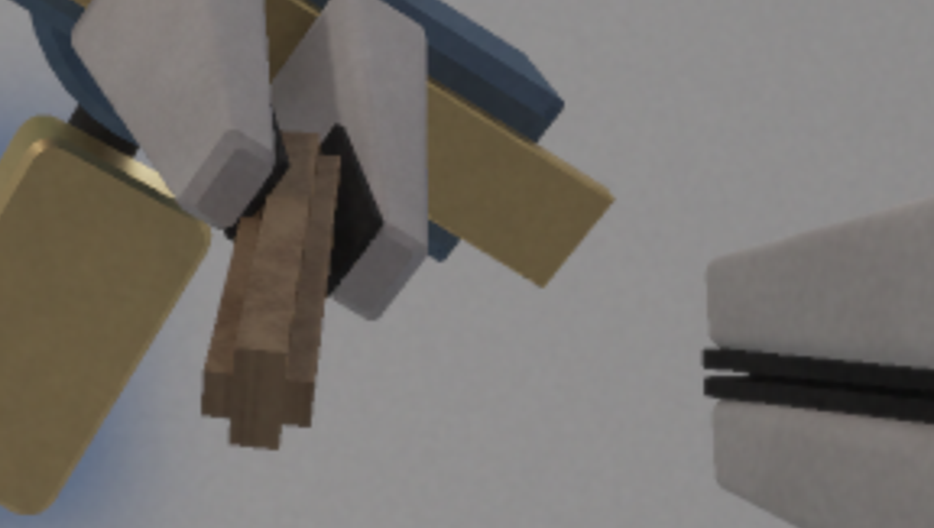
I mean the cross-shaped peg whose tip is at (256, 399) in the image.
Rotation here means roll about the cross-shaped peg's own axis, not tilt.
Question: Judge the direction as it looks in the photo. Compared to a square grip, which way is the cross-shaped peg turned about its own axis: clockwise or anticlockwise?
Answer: Anticlockwise
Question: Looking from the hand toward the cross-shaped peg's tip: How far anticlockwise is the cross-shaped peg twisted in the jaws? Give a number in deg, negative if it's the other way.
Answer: -31
